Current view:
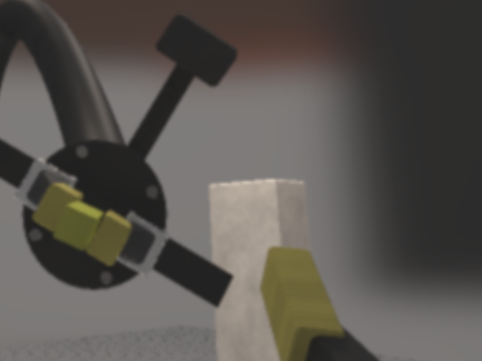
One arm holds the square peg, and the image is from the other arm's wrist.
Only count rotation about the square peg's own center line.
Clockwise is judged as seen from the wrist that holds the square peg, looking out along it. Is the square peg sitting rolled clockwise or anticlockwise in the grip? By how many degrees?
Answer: Clockwise, 5.8°
